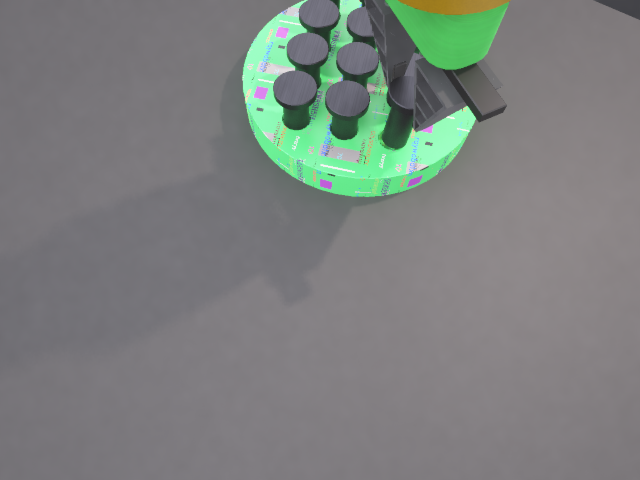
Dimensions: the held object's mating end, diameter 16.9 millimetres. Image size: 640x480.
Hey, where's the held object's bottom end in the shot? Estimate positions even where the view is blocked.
(394,138)
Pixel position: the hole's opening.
(392,138)
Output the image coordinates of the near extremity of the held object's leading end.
(391,148)
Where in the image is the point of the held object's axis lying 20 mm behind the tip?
(402,116)
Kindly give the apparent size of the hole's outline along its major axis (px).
27
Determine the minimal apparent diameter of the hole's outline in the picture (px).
22
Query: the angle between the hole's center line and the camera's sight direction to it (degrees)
37
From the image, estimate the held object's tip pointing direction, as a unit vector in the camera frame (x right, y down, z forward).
[-0.11, 0.48, 0.87]
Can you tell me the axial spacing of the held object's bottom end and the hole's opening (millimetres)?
2
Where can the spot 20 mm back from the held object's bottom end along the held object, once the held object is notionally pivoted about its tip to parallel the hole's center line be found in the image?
(399,119)
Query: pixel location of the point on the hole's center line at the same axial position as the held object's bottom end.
(393,136)
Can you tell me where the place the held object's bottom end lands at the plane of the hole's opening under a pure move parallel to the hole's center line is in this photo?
(393,140)
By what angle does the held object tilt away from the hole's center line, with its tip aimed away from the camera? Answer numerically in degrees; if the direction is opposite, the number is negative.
-6
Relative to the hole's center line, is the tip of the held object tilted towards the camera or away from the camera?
towards
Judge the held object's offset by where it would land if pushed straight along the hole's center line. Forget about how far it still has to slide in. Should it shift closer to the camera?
No
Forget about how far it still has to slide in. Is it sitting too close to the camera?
Yes
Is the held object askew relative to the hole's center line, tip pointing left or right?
left
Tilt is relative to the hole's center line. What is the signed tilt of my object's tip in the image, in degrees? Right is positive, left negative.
-3°
